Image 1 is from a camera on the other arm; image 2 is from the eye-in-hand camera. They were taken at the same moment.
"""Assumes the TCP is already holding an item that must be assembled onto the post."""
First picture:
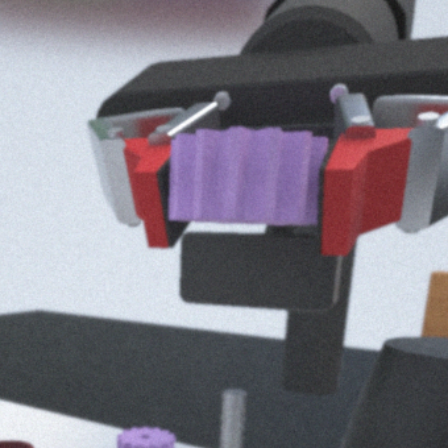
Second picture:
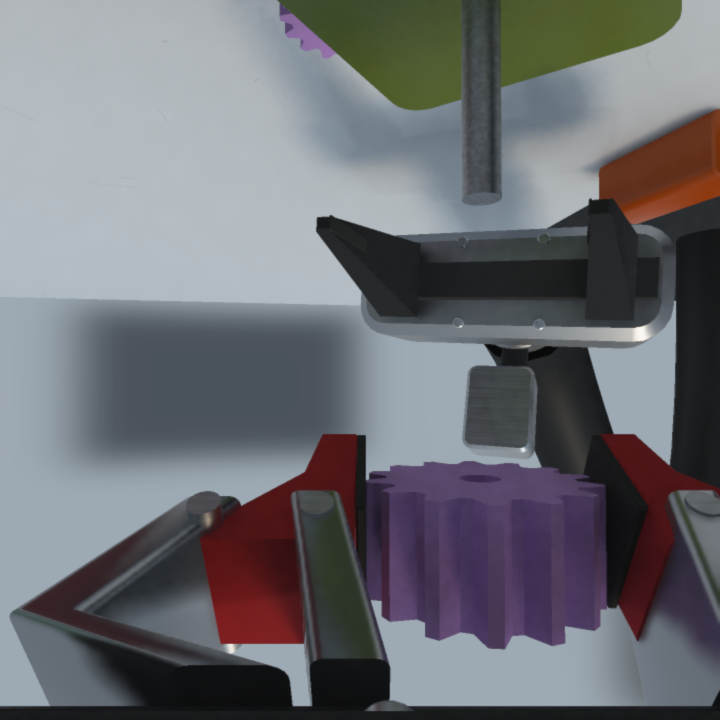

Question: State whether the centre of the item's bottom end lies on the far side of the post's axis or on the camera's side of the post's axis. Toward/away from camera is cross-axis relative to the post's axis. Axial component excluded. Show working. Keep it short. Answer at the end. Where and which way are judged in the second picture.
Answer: The second picture: leading end at (479,478), post at (481,199)
The first picture: leading end at (243,221), post at (234,392)
Let g be the gap along the axis, d the offset away from the second picture's camera, and s the offset to the right in the second picture
s ≈ -0.5 mm
In the second picture it looks 45.0 mm out along the axis: 0.95 g + 0.32 d = 45.0
In the first picture it looks 44.2 mm out along the axis: 0.97 g - 0.25 d - 0.01 s = 44.2
Solving: g = 46.3 mm, d = 3.0 mm
Answer: Far side

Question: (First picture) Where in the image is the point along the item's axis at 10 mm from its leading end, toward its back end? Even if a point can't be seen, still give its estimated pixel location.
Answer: (246,180)

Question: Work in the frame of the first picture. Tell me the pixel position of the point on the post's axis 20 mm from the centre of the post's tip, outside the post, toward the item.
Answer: (239,322)

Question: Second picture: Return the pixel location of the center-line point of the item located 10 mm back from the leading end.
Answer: (480,538)

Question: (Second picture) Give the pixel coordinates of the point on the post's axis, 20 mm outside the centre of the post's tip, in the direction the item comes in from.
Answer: (482,320)

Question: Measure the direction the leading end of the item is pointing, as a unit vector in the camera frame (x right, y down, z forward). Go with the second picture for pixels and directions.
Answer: [0.00, -1.00, 0.02]

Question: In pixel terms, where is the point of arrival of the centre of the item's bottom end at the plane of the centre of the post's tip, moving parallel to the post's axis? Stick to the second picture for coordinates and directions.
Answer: (478,205)

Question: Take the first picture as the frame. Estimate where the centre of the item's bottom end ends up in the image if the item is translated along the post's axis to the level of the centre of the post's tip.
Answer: (232,394)

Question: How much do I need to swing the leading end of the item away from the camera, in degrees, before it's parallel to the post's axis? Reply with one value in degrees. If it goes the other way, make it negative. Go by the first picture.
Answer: 0

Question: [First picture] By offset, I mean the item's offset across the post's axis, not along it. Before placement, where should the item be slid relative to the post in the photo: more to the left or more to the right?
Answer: It should be slid more to the right.
